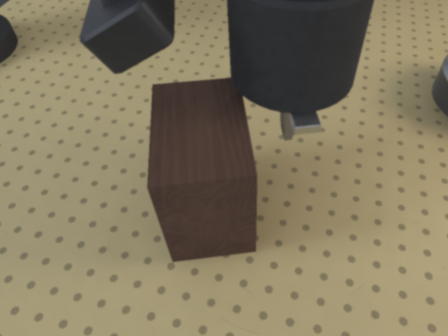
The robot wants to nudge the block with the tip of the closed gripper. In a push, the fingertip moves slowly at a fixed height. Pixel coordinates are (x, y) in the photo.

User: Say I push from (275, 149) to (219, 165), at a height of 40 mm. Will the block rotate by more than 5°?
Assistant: No.
